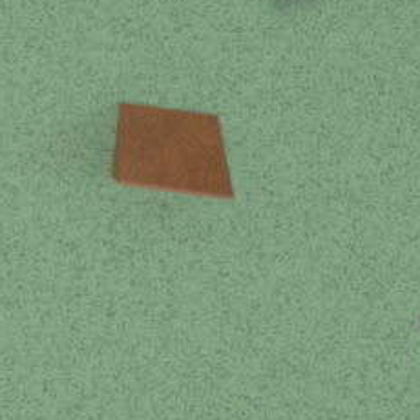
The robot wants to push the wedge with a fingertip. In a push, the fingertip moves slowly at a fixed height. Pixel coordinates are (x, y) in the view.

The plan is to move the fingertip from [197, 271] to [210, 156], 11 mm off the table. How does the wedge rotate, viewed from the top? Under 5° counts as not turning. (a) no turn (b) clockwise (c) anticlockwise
c
